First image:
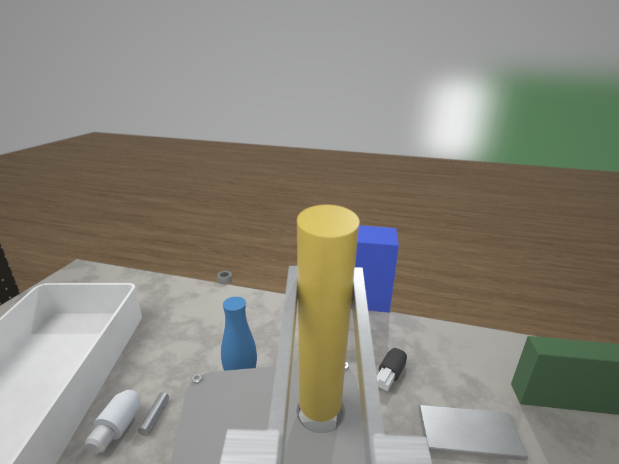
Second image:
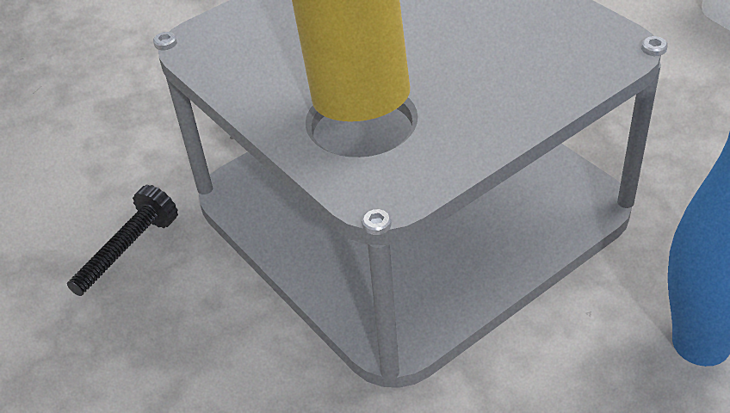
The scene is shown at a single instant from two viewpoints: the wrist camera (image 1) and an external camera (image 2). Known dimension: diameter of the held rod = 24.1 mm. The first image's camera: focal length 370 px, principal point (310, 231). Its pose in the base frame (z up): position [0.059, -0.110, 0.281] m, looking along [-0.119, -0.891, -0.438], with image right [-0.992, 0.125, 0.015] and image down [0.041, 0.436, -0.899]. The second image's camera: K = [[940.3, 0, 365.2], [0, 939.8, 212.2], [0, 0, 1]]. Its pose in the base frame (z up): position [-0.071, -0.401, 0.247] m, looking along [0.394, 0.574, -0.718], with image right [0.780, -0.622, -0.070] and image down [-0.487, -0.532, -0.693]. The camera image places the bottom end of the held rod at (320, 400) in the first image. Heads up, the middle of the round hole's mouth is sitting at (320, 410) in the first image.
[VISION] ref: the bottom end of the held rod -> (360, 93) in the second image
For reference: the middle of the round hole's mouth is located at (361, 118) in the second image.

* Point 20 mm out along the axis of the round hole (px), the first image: (321, 385)
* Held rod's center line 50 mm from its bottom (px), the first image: (322, 341)
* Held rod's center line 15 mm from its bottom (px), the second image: (352, 38)
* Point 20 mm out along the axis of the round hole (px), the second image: (355, 53)
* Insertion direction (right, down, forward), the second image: [0.07, 0.69, 0.72]
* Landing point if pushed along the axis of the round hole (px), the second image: (363, 118)
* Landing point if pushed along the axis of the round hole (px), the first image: (319, 410)
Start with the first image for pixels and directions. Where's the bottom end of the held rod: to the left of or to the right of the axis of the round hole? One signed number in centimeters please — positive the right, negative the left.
-0.05
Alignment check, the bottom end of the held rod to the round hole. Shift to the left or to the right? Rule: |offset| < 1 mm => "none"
none
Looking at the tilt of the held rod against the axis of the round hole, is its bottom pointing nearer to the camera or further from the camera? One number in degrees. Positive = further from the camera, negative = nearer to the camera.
7
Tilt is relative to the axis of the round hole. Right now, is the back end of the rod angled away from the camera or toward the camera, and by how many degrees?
Toward the camera, 7 degrees
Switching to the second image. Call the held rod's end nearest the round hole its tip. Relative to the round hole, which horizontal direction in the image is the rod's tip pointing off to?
Right
